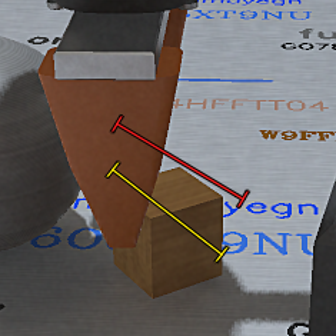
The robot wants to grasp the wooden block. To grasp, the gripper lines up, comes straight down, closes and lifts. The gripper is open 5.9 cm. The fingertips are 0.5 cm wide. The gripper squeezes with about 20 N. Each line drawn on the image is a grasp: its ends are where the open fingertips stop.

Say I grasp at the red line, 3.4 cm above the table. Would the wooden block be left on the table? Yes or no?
Yes
